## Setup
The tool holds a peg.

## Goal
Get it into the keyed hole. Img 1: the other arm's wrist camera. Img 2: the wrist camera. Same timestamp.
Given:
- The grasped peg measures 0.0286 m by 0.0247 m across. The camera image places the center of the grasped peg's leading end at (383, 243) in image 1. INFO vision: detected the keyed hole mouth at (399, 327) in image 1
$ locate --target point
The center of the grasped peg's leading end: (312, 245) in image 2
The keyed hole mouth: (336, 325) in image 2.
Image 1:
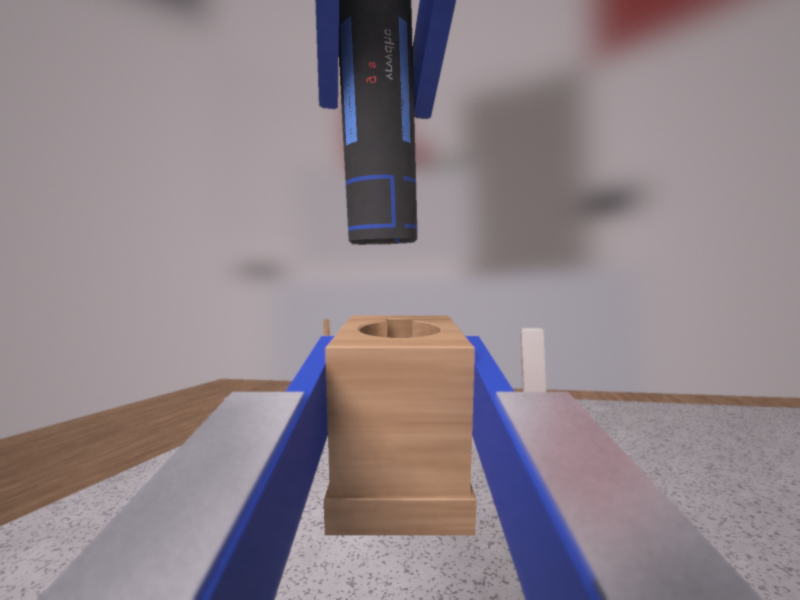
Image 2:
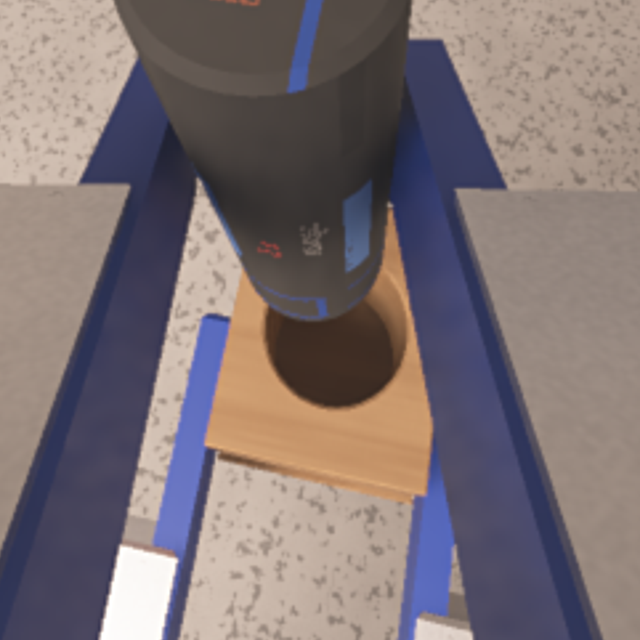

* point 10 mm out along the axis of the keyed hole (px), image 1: (399, 299)
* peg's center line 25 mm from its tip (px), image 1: (380, 170)
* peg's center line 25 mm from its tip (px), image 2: (306, 206)
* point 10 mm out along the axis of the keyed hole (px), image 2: (337, 317)
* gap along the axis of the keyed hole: 29 mm
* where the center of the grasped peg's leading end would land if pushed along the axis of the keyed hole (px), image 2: (313, 278)
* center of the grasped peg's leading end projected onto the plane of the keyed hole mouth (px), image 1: (383, 323)
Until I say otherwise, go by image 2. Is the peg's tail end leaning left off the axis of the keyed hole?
yes
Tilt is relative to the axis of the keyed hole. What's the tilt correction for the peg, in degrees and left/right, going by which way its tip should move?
2° left
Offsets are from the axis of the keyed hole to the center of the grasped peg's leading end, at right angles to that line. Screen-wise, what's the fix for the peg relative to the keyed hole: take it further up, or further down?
Take it further down on the screen.
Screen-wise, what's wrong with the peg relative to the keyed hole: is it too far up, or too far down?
It's too far up on the screen.
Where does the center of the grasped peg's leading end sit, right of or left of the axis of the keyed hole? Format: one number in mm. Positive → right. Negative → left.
-4
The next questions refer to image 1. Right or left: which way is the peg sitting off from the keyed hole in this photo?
left
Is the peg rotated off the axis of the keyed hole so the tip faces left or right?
right
